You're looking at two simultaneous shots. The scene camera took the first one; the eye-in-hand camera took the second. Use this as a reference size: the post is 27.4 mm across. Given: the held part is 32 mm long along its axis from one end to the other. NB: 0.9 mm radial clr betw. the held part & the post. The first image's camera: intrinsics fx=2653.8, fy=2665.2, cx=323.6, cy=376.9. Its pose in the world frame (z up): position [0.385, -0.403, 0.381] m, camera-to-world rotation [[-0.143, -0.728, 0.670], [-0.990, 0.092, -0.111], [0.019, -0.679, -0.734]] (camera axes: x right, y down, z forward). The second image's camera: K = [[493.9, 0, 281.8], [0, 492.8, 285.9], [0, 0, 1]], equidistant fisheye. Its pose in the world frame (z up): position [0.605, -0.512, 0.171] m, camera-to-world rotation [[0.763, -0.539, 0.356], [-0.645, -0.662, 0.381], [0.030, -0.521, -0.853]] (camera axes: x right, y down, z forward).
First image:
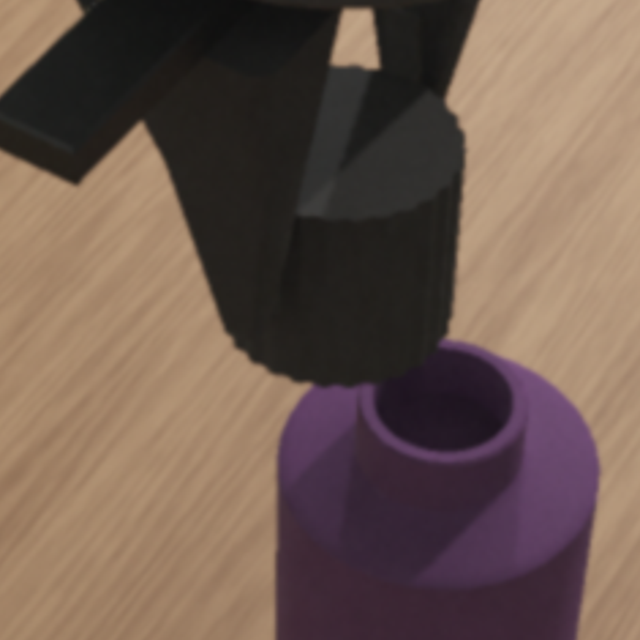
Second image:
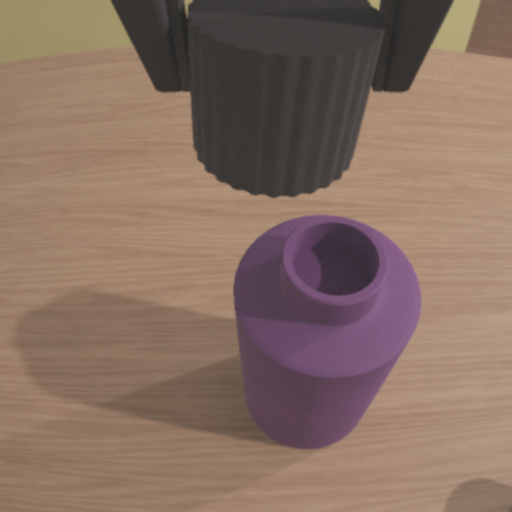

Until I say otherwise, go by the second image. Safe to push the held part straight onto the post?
Not yet. Swing the held part's upper end 3° left, pivoting on its leading end. Move the held part 17.1 mm right and 9.1 mm closer to the camera. Then push it straight on.
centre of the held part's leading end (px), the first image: (335, 306)
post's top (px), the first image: (443, 399)
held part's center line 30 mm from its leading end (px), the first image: (342, 148)
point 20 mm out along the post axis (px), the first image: (450, 311)
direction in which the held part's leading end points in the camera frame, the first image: [-0.03, 0.72, 0.69]
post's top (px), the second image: (335, 257)
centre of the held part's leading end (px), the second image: (274, 139)
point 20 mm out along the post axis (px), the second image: (346, 205)
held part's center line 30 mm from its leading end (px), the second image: (286, 16)
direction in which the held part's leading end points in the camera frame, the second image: [-0.08, 0.54, 0.84]
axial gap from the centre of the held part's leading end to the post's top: 28.6 mm
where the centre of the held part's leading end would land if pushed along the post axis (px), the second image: (272, 221)
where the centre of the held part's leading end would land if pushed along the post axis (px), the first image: (331, 434)
